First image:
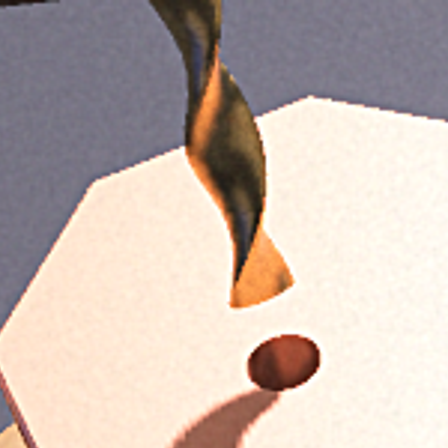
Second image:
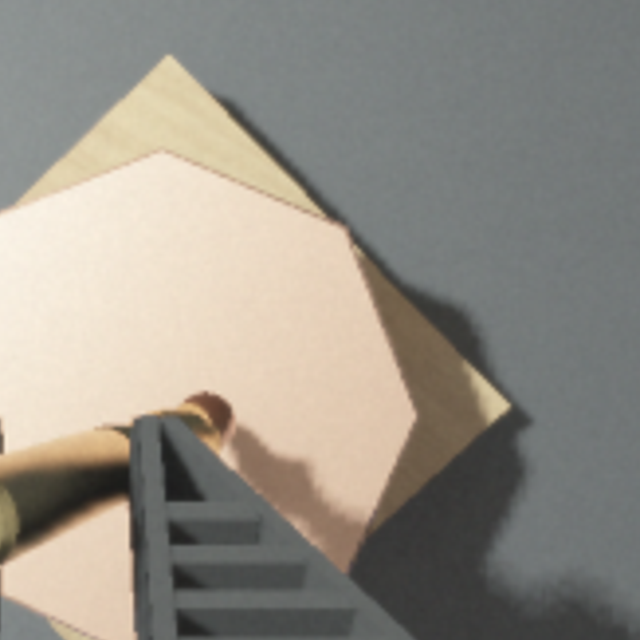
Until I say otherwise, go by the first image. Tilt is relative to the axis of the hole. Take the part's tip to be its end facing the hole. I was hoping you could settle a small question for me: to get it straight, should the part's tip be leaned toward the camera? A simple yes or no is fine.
No
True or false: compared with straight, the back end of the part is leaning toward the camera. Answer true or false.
false
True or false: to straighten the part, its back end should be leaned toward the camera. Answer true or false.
true
